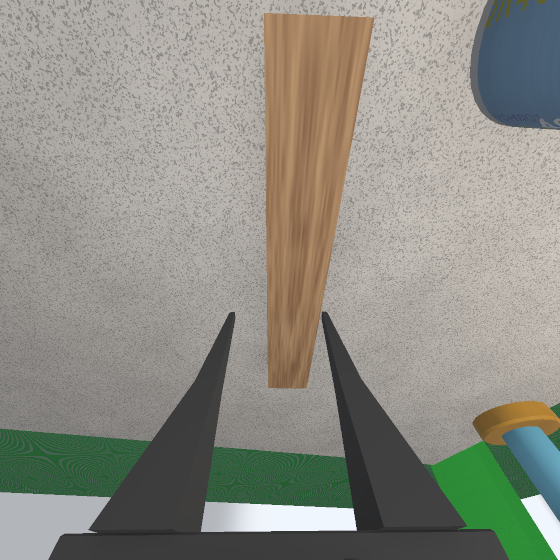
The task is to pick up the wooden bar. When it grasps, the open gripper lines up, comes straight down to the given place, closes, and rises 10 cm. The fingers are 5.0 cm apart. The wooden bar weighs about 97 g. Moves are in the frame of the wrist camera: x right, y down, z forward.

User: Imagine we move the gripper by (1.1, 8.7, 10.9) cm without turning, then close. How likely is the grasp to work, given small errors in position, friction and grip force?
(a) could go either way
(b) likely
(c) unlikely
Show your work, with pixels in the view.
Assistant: Open fingertips: (265, 381) and (313, 381)
Their height above the table: 0.9 cm
Way in: clear.
The fingers overlap it by 0.7 cm from their tips.
Width at the pads: 3.9 cm
Once gripped, the pads press on it head-on.
Weight: about 97 g
Center of mass: (295, 285), 12.8 cm horizontally from the middle of where it's gripped
The pads can hold that.
Answer: b
